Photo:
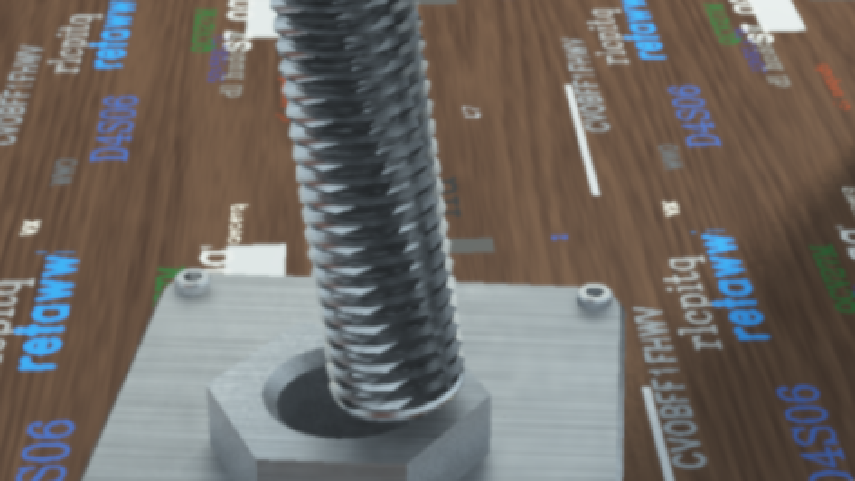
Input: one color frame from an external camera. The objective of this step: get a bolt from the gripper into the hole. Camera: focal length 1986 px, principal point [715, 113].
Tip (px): [399, 386]
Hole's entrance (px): [349, 389]
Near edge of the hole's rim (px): [349, 430]
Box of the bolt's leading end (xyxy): [337, 352, 460, 422]
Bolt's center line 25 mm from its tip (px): [378, 238]
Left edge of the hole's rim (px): [276, 392]
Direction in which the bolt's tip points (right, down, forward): [0.05, 0.90, 0.44]
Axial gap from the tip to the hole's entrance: 0.002 m
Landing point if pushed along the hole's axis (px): [399, 398]
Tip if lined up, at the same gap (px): [348, 377]
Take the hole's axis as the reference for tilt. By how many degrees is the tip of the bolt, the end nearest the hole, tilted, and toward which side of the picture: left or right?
6° to the right
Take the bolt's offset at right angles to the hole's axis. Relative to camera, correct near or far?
Far
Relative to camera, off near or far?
Near
